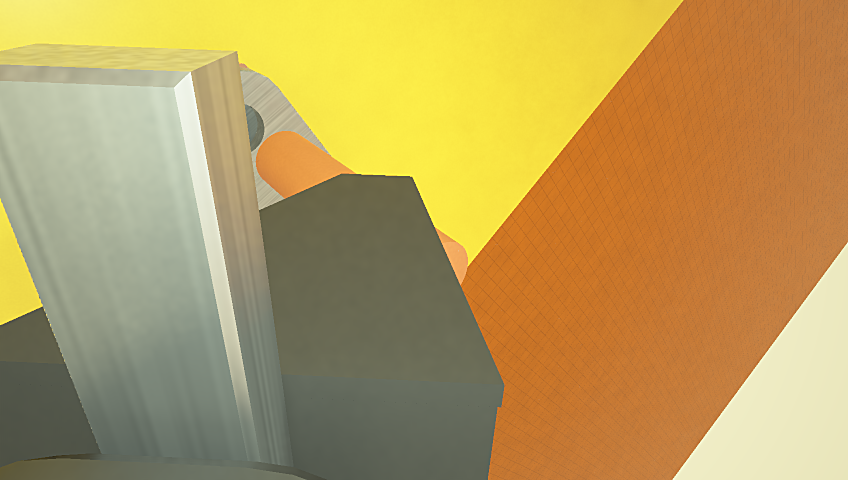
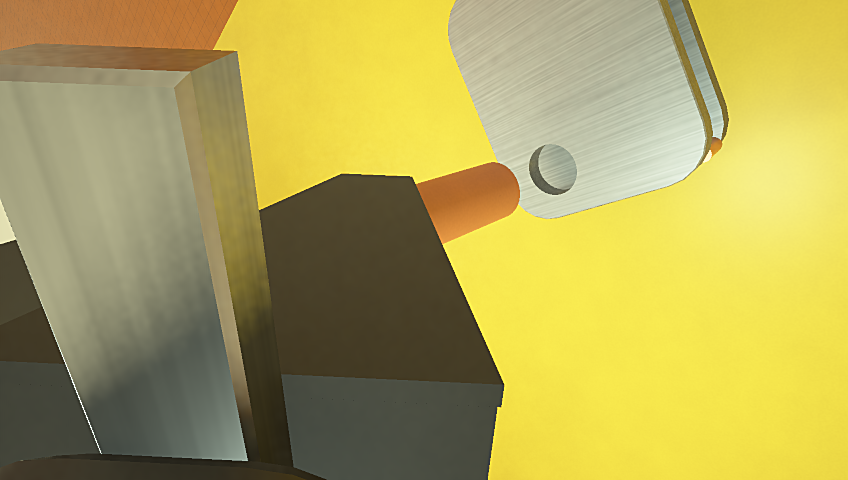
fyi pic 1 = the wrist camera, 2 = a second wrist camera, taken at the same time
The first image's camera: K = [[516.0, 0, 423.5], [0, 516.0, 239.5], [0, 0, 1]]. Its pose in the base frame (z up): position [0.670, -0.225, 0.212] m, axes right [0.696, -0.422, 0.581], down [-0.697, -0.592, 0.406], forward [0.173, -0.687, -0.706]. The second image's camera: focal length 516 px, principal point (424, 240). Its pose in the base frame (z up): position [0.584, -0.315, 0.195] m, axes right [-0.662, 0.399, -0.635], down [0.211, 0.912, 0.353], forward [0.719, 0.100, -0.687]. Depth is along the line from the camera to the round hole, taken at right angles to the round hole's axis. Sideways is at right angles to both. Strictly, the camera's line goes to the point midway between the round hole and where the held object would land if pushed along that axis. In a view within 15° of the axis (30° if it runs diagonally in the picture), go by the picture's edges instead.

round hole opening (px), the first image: (238, 130)
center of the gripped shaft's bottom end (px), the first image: (283, 159)
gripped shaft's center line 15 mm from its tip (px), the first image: (306, 176)
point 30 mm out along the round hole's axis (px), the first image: (269, 154)
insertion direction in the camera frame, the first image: [-0.58, -0.41, 0.71]
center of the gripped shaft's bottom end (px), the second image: (495, 190)
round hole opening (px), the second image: (552, 169)
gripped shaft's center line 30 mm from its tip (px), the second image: (433, 212)
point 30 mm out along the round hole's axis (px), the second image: (509, 194)
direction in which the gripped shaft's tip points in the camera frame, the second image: [0.67, -0.27, 0.69]
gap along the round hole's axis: 33 mm
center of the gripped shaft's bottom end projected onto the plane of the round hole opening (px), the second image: (544, 164)
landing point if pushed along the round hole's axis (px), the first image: (248, 132)
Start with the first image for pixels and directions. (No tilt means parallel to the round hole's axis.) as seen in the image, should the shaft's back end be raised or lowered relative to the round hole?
it should be raised.
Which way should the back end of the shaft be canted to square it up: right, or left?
It should be canted left.
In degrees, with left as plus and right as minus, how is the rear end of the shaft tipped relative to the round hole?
-3.1°
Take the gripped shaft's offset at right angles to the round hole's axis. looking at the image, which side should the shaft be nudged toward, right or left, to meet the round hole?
left
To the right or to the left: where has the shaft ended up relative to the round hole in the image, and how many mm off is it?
To the right, 3 mm
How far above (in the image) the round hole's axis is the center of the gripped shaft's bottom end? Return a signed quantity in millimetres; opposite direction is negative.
-1
